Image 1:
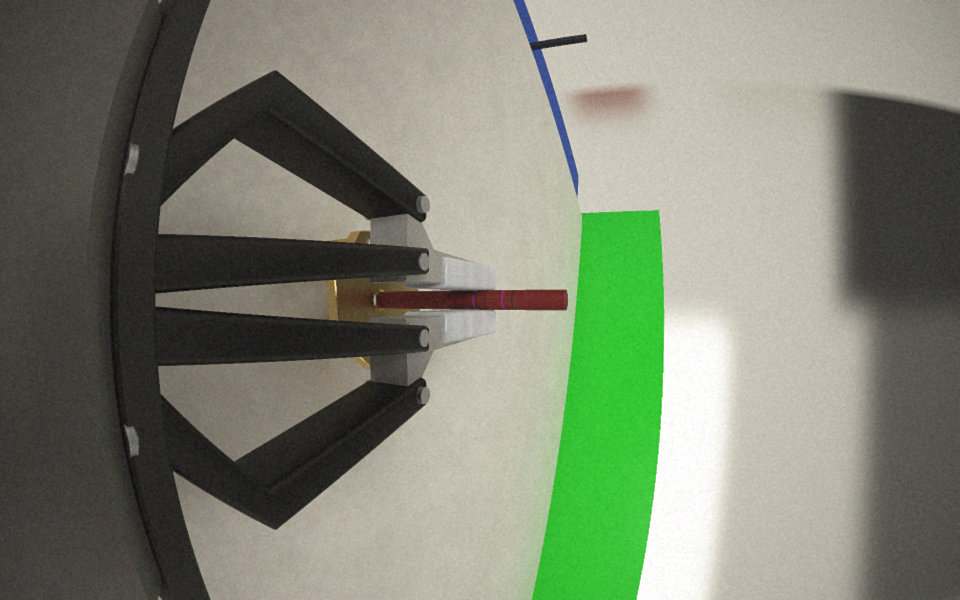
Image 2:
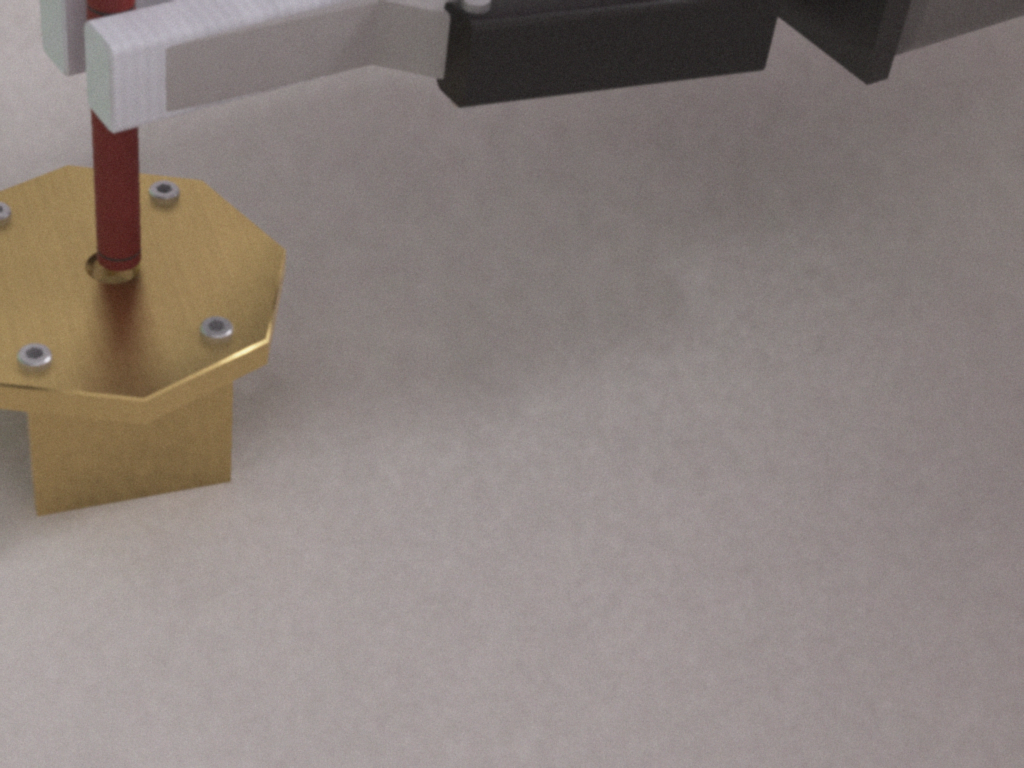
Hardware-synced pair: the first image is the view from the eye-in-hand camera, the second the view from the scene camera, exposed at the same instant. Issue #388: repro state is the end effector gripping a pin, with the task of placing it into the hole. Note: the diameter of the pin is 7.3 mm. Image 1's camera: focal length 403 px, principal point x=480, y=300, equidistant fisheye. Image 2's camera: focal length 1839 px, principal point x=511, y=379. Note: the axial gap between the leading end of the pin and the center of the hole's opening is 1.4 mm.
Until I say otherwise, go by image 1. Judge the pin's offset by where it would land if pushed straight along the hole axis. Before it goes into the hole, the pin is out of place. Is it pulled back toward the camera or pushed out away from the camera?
Pulled back

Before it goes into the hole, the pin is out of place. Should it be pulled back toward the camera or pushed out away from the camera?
Pushed out
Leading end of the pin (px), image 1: x=381, y=299
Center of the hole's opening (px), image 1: x=380, y=300
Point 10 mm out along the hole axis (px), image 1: x=399, y=300
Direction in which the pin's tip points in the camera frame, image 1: [-0.92, 0.00, 0.40]
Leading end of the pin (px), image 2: x=119, y=257
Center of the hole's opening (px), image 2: x=113, y=266
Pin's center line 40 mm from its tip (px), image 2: x=112, y=53
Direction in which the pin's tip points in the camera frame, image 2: [-0.12, 0.73, 0.67]
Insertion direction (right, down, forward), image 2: [-0.12, 0.73, 0.67]
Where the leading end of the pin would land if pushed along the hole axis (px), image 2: x=119, y=264
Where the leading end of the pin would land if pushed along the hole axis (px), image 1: x=378, y=299
